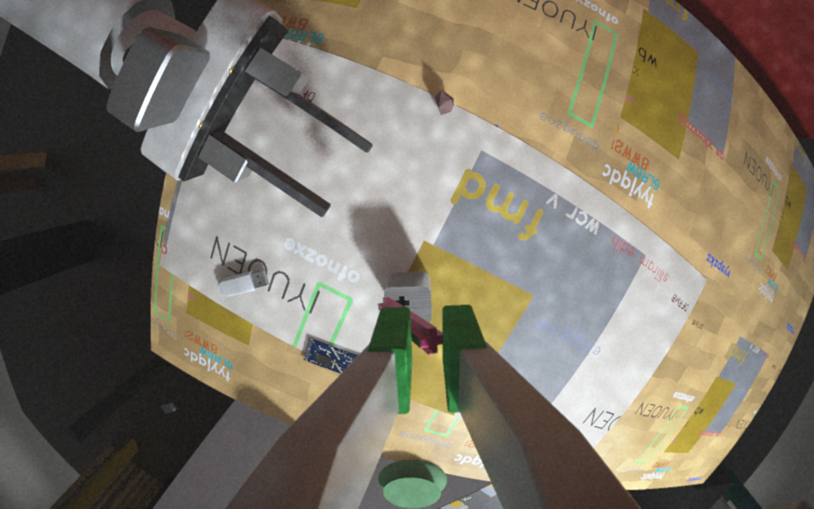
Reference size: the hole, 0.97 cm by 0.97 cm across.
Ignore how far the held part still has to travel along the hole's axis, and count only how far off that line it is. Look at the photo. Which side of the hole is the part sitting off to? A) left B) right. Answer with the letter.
A

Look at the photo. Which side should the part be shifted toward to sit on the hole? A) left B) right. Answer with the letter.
B

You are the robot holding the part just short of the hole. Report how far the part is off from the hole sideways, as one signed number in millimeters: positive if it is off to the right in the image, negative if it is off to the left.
-9.0 mm

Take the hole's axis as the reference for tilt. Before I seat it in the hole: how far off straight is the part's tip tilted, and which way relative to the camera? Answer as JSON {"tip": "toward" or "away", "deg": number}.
{"tip": "away", "deg": 16}

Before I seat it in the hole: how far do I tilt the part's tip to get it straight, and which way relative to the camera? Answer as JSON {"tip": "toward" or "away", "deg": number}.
{"tip": "toward", "deg": 16}

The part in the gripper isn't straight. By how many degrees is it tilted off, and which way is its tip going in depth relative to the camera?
16°, tip away from the camera

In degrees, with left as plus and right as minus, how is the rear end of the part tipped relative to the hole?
-15°

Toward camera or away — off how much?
6.7 mm toward the camera.

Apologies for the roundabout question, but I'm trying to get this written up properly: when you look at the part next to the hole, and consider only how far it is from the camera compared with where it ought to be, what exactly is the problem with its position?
It's too close to the camera
